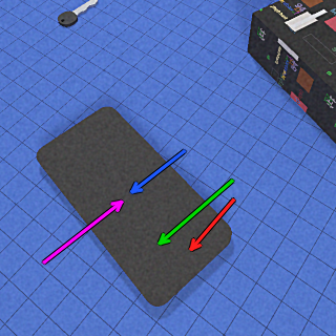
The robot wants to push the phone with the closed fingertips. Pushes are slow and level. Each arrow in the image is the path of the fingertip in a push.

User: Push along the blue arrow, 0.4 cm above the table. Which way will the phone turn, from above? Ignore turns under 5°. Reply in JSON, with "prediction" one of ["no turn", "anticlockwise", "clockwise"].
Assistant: {"prediction": "no turn"}

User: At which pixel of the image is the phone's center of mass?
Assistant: (129, 193)

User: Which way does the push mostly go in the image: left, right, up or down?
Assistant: left
